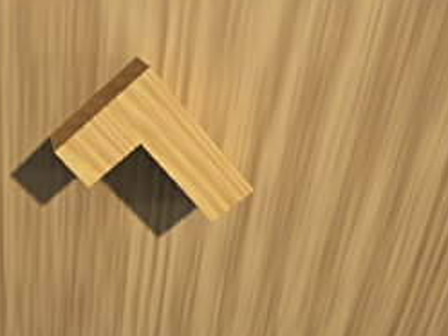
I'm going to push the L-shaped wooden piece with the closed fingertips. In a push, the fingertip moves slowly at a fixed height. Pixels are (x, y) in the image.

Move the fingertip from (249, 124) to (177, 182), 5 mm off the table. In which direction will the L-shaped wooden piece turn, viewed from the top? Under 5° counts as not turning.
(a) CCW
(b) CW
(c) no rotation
b
